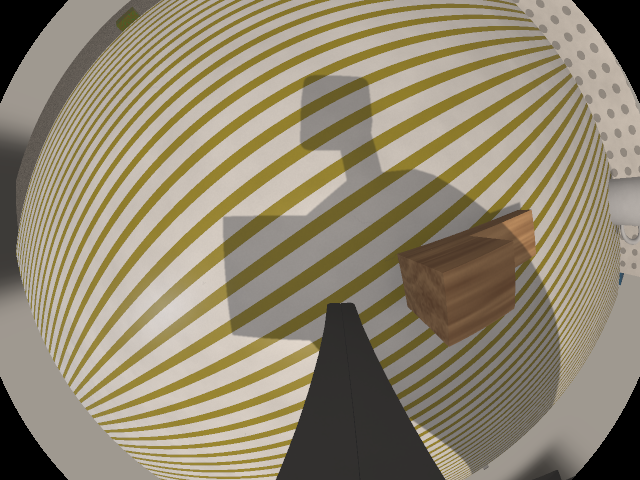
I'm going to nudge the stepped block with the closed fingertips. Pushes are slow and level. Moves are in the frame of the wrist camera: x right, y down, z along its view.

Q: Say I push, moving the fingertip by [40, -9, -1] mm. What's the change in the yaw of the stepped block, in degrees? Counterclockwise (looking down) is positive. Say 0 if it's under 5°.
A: 0

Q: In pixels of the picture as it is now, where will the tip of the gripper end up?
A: [422, 282]

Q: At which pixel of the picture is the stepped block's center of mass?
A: [474, 266]

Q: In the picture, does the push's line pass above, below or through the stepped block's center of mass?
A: Through it
